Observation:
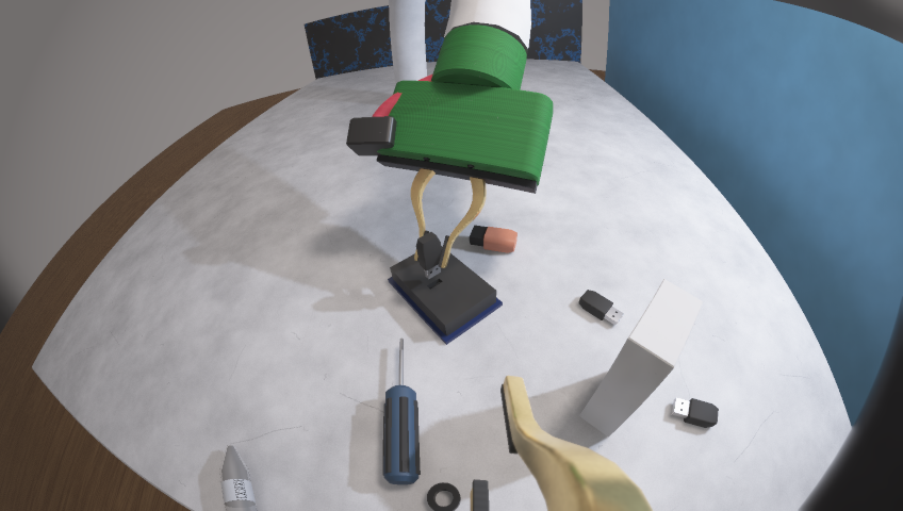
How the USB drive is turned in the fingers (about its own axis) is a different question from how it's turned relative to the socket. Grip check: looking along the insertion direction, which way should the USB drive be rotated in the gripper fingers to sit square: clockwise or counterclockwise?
Counterclockwise

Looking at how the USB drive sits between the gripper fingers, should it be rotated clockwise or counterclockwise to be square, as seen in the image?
Counterclockwise
